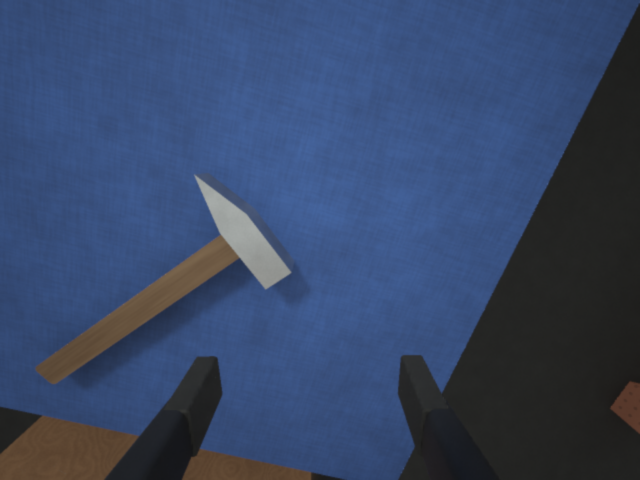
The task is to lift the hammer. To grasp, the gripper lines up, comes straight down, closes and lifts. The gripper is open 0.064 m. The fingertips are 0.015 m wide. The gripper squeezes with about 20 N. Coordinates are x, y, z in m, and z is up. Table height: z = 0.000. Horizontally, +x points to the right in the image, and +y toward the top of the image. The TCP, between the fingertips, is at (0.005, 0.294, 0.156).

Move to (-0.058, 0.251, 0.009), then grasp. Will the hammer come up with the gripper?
No.

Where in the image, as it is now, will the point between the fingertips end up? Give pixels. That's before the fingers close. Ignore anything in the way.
(248, 293)

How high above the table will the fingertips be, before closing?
0.009 m
